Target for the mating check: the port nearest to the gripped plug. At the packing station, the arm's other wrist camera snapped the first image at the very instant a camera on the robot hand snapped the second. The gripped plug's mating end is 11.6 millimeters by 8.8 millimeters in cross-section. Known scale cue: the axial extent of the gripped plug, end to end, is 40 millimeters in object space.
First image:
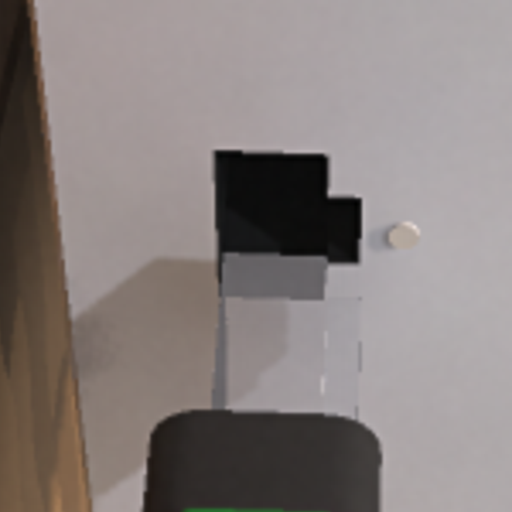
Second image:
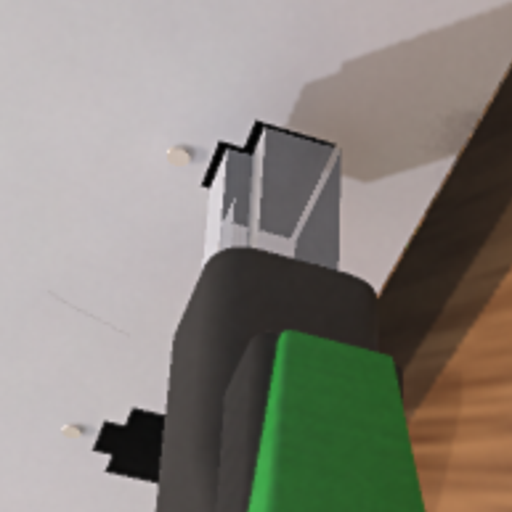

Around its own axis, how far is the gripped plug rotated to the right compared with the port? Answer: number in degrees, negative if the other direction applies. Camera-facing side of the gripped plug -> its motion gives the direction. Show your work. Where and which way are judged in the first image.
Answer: Across its tip, its midline runs from x=209, y=317 to x=343, y=322
Matched to the port, that would run from x=209, y=317 to x=343, y=322
So it's rolled about 0°
=> 0
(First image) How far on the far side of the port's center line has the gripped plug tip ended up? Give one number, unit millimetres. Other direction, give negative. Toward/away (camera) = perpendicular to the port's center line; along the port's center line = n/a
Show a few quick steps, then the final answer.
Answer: The first image: tip at x=276, y=320, port at x=271, y=228
The second image: tip at x=280, y=185, port at x=273, y=181
Let g be the gap along the axis, d the offset away from the first image's camera, and s the offset to the right in the first image
s ≈ 0.6 mm
In the first image it looks 5.8 mm out along the axis: 0.66 g + 0.76 d = 5.8
In the second image it looks 0.2 mm out along the axis: 0.69 g - 0.69 d - 0.24 s = 0.2
Solving: g = 4.4 mm, d = 3.9 mm
=> +3.9
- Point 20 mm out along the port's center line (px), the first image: x=258, y=453
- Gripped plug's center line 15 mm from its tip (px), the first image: x=266, y=490
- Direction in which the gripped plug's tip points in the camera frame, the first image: [0.00, -0.81, 0.58]
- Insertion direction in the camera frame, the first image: [0.00, -0.81, 0.58]
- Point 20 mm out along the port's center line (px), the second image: x=263, y=353
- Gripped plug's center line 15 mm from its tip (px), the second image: x=273, y=317
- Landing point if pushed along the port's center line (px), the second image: x=282, y=149
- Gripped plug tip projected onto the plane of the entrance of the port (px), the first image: x=278, y=273
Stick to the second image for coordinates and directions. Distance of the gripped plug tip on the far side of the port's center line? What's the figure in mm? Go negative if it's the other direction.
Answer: -3.9
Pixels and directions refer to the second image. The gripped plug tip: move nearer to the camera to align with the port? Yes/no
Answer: No
